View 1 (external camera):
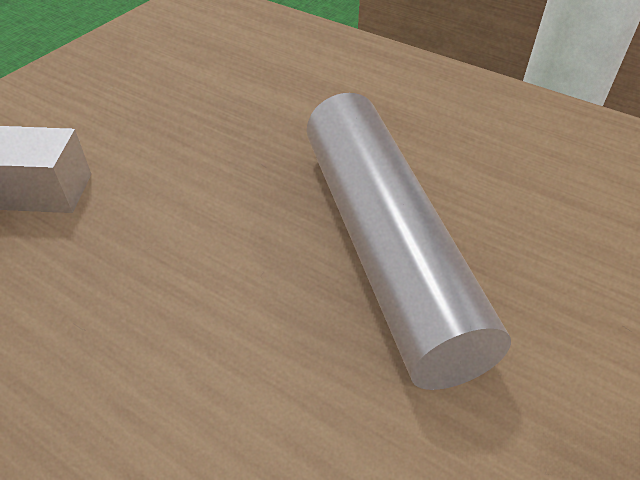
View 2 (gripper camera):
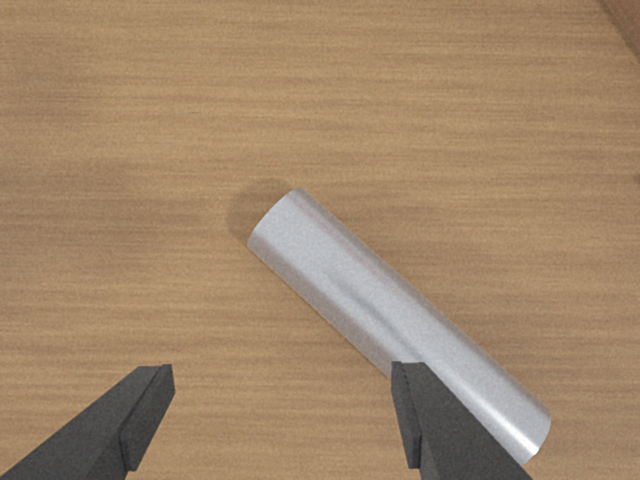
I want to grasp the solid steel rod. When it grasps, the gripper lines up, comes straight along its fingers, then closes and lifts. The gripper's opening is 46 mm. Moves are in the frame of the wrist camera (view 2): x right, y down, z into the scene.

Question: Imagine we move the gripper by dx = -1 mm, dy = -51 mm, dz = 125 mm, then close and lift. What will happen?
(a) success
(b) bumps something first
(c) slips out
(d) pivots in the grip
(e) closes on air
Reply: c

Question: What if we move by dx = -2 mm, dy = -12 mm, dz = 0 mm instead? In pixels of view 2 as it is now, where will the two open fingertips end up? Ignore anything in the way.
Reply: [165, 321] and [382, 317]

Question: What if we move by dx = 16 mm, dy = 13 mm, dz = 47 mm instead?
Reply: [273, 375] and [418, 373]

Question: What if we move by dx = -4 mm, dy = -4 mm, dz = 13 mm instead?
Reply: [175, 345] and [365, 342]

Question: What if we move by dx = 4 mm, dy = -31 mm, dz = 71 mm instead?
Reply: [247, 235] and [371, 232]

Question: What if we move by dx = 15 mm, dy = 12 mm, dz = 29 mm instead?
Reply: [261, 389] and [428, 387]

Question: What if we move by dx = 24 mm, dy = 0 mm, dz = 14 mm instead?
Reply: [293, 359] and [482, 357]

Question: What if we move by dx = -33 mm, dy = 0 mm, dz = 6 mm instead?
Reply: [37, 369] and [240, 366]
